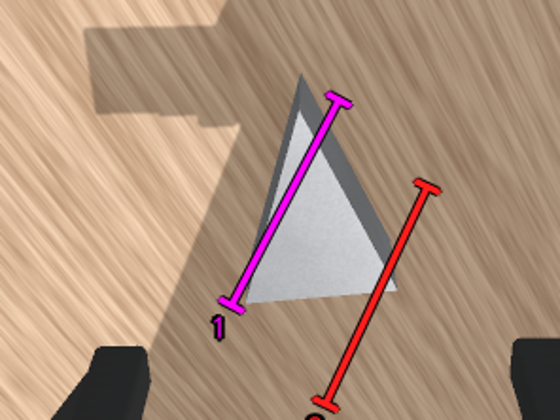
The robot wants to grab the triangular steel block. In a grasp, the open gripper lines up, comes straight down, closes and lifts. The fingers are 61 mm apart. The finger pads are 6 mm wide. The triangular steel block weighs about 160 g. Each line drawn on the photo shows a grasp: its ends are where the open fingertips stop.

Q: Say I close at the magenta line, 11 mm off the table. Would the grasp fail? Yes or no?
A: No
